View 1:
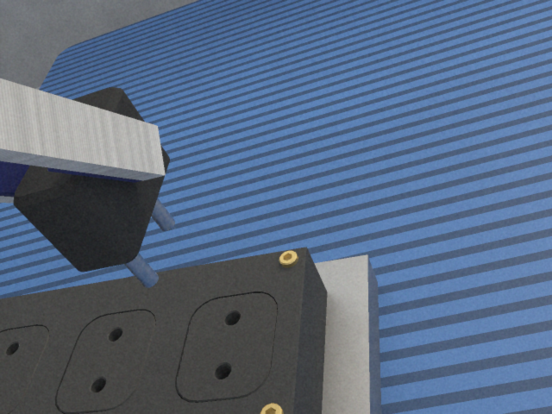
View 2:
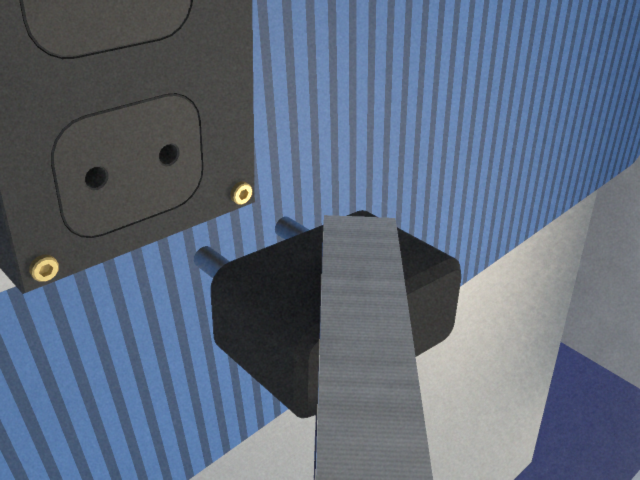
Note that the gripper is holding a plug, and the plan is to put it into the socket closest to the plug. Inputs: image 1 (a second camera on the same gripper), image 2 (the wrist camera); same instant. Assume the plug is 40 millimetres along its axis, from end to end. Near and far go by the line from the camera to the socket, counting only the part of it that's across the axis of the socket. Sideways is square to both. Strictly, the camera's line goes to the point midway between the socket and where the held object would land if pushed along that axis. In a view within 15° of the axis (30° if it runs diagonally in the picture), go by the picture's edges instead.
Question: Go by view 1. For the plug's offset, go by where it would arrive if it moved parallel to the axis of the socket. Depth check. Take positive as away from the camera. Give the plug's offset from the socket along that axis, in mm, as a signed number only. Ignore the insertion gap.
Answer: +1
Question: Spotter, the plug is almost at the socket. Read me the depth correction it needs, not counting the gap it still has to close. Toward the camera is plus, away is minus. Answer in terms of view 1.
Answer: +1 mm
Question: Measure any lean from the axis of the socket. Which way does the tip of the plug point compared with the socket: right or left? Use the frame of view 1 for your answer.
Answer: Right
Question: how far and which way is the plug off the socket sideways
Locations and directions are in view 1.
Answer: 1 mm left
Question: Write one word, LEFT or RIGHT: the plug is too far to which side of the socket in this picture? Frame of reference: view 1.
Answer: LEFT
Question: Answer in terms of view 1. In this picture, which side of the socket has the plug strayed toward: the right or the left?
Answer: It has strayed toward the left.
